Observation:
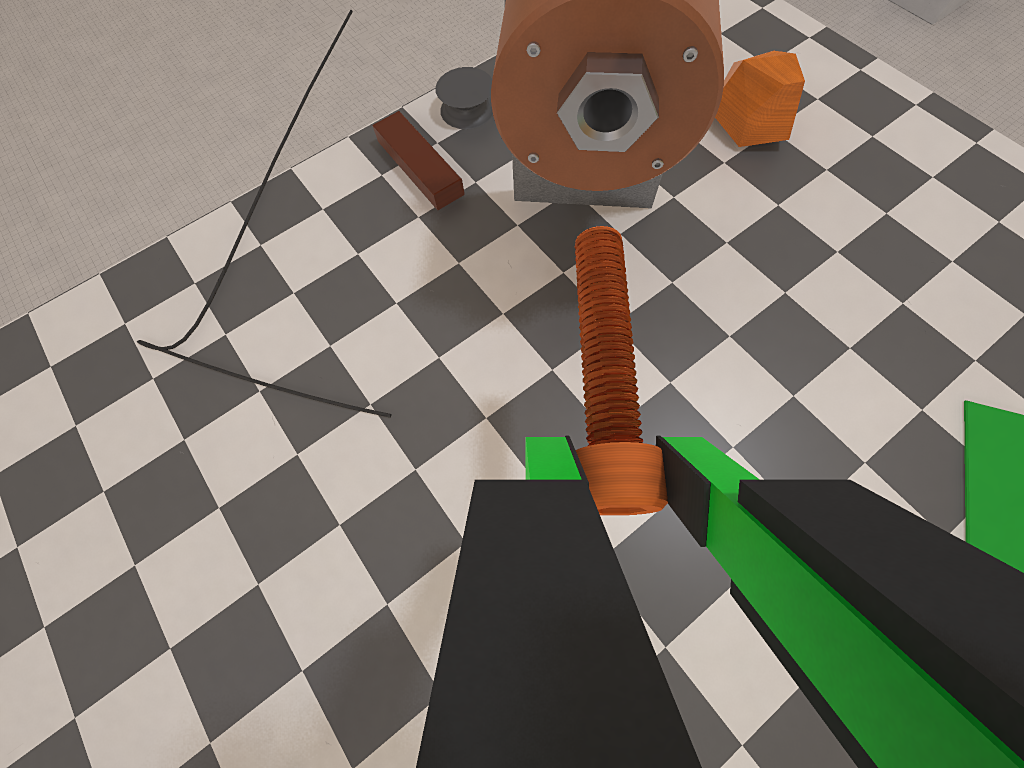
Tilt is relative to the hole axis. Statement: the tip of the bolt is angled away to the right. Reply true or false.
false
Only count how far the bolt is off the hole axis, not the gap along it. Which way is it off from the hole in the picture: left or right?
Left
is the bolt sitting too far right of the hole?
no
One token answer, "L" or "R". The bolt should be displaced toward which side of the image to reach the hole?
R
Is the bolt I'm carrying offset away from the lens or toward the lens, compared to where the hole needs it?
It's offset away from the lens.
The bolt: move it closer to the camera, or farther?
Closer
